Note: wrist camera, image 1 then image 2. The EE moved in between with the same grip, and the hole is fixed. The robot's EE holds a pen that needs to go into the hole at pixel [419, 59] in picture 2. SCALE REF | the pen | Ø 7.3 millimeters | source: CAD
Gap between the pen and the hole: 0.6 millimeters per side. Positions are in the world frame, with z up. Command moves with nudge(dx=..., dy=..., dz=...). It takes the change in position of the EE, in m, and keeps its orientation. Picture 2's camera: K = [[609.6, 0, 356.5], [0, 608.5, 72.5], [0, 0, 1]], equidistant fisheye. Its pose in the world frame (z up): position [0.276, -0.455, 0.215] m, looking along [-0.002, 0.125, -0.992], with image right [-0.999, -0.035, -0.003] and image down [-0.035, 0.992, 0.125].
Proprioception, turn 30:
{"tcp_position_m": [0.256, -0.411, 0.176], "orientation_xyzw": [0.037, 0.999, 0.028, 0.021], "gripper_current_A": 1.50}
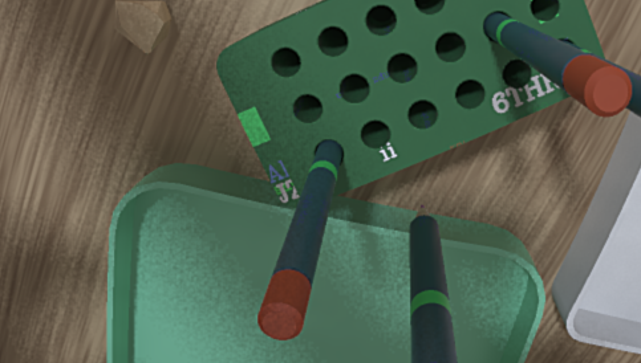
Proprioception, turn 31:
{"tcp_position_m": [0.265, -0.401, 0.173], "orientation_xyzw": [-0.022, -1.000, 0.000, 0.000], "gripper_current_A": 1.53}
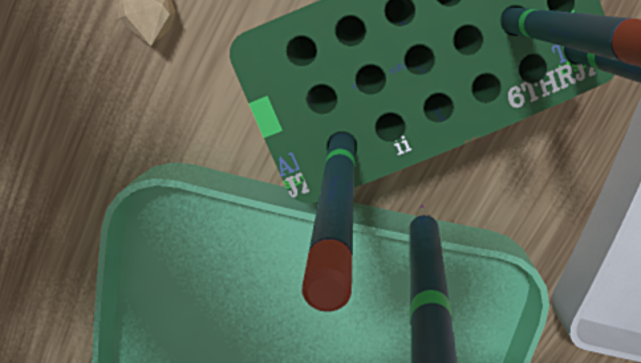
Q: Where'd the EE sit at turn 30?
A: [0.256, -0.411, 0.176]
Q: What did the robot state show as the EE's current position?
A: [0.265, -0.401, 0.173]
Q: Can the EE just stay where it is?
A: nudge(dx=0.000, dy=0.000, dz=0.000)
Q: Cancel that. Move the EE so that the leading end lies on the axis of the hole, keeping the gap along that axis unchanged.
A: nudge(dx=0.002, dy=-0.039, dz=0.000)
